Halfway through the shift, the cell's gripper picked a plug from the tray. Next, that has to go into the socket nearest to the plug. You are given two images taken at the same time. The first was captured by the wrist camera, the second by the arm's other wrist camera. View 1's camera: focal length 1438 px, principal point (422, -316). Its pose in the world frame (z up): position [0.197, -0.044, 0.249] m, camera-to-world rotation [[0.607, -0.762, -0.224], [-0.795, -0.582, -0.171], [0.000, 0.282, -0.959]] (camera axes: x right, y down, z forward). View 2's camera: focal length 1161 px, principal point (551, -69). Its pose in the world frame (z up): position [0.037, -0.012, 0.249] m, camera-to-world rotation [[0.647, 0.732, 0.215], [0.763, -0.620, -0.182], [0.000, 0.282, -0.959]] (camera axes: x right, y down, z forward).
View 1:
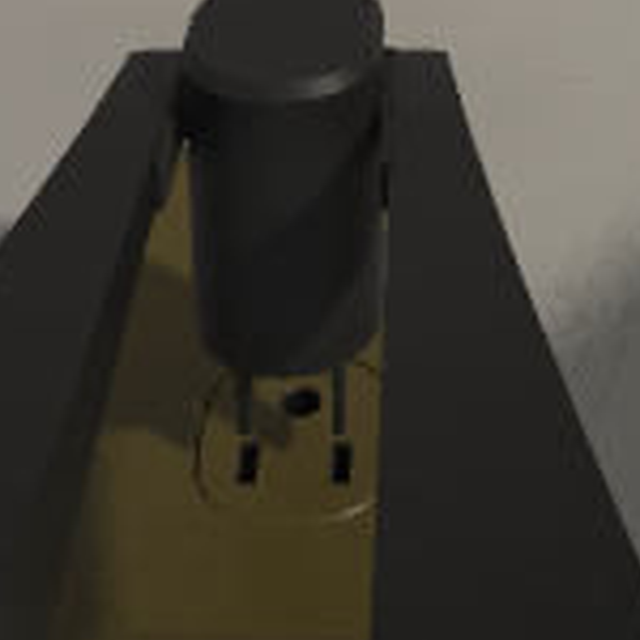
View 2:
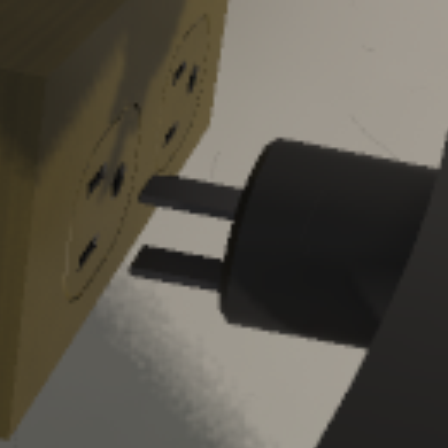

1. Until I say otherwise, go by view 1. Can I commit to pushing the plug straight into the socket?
Yes. It's lined up and straight, so slide it straight in.
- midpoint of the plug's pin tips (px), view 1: (296, 391)
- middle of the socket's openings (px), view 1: (297, 433)
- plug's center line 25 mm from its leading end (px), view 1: (291, 237)
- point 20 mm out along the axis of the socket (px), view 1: (294, 313)
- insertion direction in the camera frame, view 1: [0.00, 0.96, 0.28]
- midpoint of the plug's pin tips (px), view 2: (150, 207)
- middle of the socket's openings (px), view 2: (105, 198)
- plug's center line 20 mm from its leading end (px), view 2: (276, 230)
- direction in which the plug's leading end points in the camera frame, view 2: [-0.98, -0.20, -0.06]
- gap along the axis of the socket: 7.2 mm
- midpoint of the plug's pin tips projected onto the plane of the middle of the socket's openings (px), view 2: (105, 198)
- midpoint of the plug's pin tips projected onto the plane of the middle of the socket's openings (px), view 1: (297, 432)
